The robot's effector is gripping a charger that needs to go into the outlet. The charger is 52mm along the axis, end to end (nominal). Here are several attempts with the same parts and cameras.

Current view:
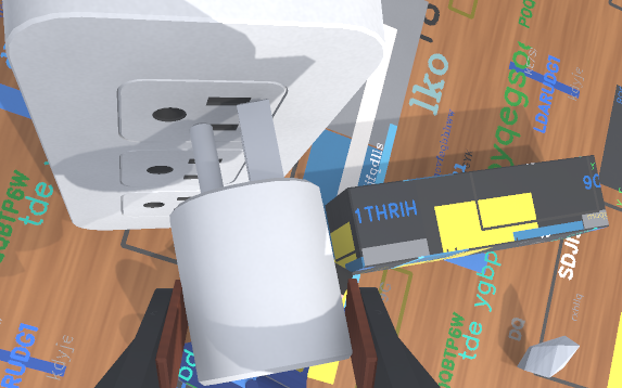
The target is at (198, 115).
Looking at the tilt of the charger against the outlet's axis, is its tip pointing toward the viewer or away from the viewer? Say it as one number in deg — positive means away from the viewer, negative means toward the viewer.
2
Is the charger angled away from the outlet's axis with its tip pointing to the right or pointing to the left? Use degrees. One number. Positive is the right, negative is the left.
-5

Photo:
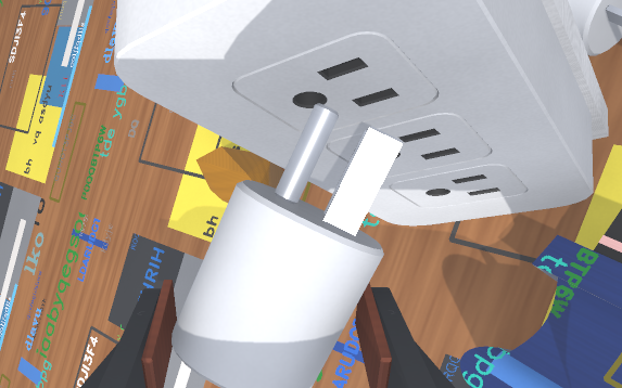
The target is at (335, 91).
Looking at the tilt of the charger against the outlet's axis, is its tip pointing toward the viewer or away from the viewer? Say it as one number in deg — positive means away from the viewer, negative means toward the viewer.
-21
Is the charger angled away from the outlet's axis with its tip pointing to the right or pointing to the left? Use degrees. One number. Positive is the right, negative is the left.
26

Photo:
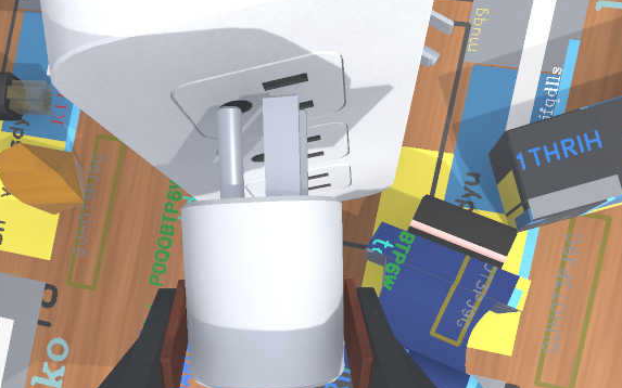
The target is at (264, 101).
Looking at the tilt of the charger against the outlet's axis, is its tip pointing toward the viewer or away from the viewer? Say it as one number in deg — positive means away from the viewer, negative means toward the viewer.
-10
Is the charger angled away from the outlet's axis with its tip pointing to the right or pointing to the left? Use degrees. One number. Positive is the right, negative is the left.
7

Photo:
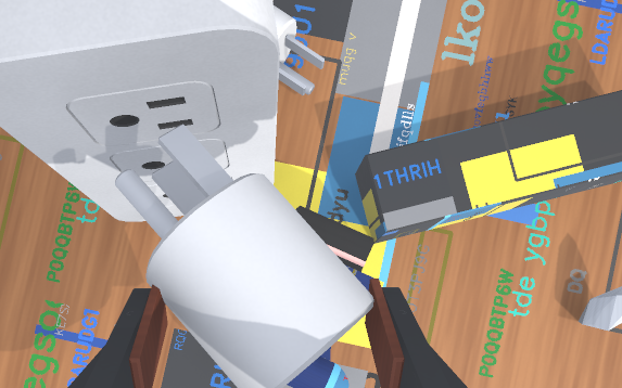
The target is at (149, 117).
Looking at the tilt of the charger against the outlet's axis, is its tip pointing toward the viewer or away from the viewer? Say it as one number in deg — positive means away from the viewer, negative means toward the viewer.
8
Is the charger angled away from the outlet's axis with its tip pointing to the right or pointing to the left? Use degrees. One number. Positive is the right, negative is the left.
-32

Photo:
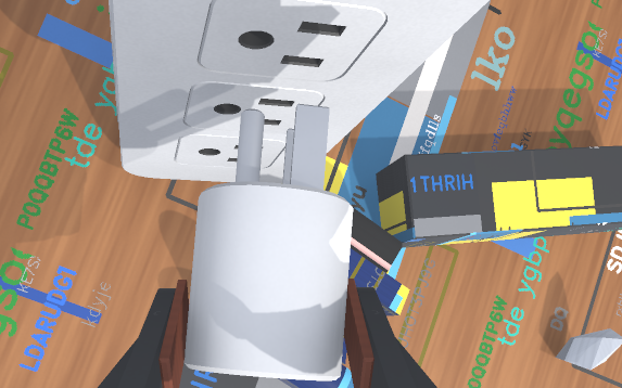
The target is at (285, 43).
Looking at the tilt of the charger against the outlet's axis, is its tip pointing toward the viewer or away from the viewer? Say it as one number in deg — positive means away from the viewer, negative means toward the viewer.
1
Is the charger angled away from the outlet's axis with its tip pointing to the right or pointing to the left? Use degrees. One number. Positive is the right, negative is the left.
5

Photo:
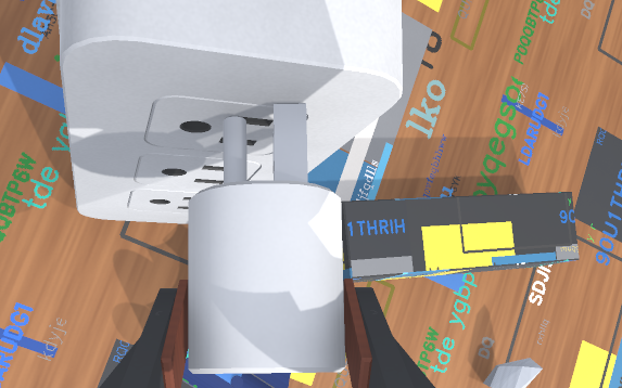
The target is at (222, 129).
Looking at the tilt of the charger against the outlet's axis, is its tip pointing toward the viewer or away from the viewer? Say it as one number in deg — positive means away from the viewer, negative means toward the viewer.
3
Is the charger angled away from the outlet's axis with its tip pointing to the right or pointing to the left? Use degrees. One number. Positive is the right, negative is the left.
0

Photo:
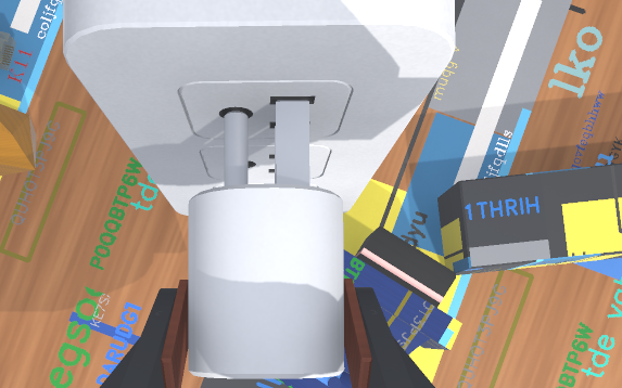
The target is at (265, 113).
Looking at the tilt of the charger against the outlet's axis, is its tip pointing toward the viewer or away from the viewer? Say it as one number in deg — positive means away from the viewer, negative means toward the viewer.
0
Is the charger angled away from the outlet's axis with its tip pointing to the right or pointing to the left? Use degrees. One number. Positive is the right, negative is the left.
0

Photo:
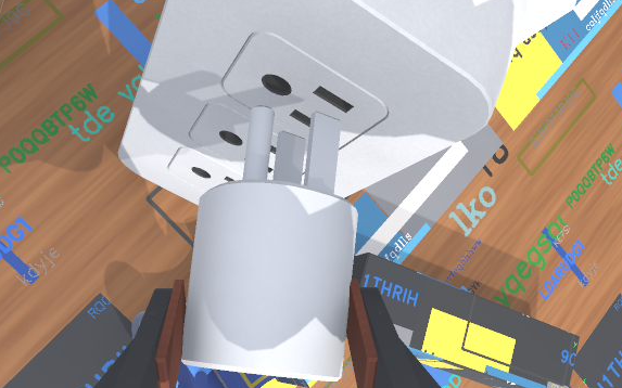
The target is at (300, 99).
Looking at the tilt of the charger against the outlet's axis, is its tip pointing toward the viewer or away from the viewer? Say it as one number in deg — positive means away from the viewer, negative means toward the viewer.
-3
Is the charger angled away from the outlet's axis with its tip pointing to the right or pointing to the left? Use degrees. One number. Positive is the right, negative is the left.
-16
